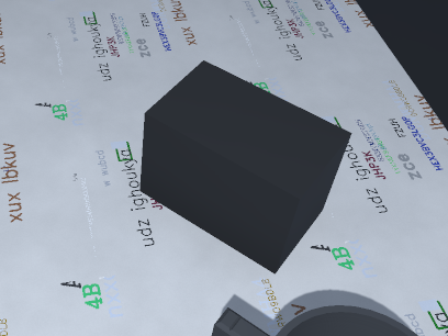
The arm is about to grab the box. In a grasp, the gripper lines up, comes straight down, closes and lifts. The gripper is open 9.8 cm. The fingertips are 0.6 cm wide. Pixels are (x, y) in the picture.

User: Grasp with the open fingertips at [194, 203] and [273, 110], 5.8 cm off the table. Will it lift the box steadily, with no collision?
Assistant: Yes.
